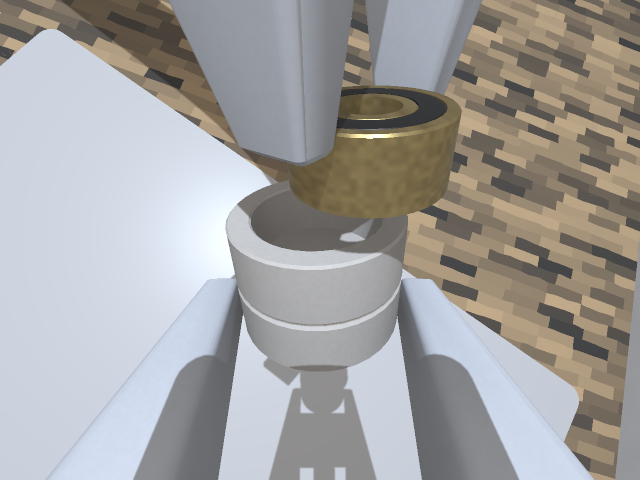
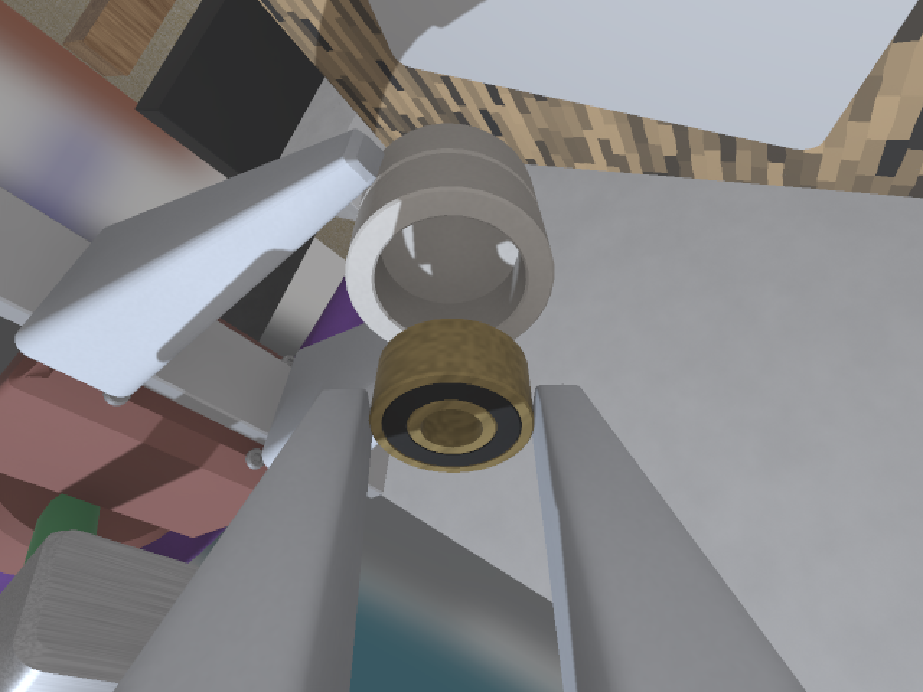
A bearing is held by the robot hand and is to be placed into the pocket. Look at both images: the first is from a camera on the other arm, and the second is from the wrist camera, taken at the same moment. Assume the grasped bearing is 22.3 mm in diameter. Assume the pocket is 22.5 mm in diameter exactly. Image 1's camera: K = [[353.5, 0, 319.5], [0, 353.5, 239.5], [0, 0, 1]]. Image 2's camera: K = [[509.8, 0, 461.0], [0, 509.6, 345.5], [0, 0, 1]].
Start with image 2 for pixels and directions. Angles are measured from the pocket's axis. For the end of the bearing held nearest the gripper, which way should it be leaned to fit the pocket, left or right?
right
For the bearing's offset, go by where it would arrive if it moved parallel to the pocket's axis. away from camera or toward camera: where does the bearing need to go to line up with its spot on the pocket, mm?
toward camera, 9.8 mm
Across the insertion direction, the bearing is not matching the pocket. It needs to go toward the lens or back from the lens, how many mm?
Toward the lens, 9.8 mm.
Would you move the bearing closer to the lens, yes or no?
Yes
